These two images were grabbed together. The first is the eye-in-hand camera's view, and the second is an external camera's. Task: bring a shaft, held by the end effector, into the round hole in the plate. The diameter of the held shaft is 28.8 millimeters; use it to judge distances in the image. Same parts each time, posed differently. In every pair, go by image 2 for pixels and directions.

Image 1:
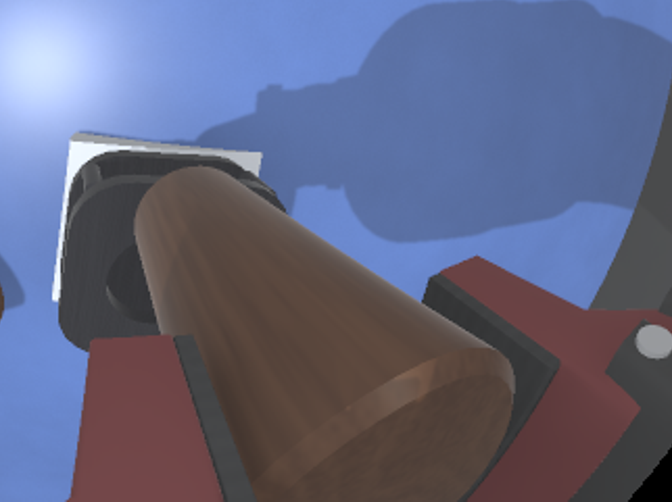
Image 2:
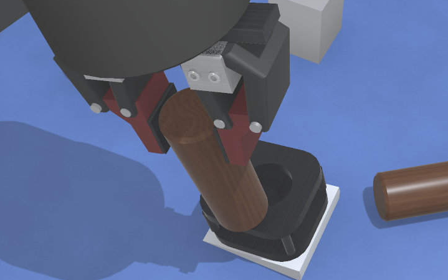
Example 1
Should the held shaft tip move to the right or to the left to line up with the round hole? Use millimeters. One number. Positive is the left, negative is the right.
-16.6
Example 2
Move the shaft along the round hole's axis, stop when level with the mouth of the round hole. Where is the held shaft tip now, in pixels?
(244, 212)
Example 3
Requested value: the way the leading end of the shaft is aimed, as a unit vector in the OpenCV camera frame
[0.21, 0.48, 0.85]

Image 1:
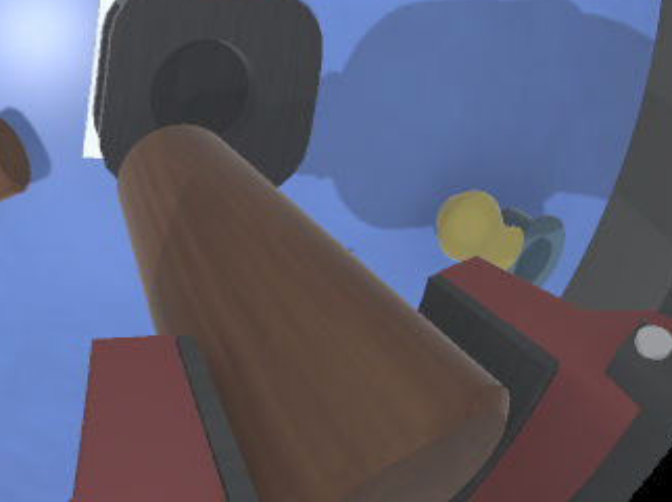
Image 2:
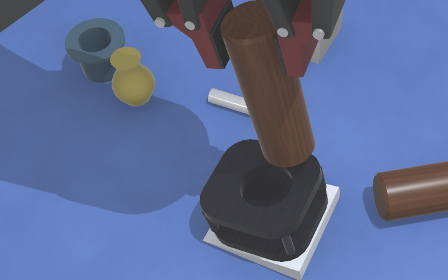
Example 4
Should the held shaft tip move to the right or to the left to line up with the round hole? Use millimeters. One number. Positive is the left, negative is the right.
+18.2
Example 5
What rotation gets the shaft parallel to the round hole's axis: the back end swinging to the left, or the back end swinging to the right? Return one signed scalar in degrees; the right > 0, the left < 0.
0
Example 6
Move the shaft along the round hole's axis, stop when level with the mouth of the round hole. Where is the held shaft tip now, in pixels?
(293, 161)
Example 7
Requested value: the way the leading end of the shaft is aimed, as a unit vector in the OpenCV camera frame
[0.21, 0.58, 0.79]

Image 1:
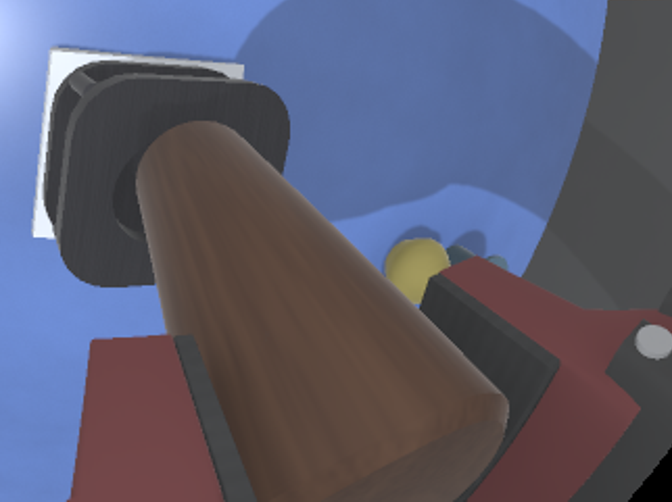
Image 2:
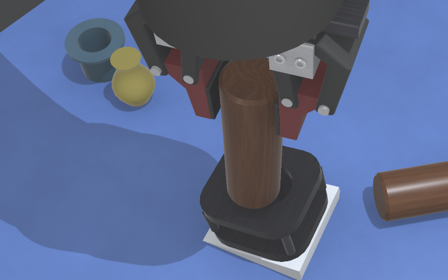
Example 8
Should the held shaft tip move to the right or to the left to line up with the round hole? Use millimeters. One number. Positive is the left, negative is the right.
-6.8
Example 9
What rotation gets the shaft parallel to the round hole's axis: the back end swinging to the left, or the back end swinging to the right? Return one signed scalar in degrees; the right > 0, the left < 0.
-11
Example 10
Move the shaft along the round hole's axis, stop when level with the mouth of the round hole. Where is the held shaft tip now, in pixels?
(254, 190)
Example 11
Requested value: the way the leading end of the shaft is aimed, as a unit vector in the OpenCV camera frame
[-0.01, 0.53, 0.85]

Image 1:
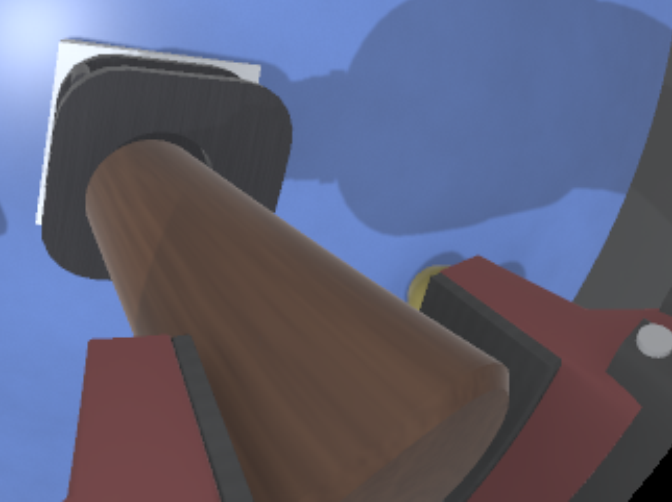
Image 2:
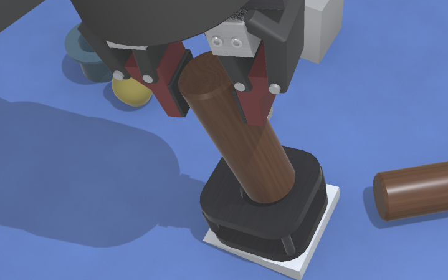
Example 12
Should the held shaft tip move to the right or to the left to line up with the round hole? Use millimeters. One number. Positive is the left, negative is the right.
+3.0
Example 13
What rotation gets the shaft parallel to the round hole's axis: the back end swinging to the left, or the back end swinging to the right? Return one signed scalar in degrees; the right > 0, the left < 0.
+7
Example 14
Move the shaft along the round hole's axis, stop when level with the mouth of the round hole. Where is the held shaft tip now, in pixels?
(271, 184)
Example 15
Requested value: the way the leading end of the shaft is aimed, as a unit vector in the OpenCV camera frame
[0.32, 0.54, 0.78]
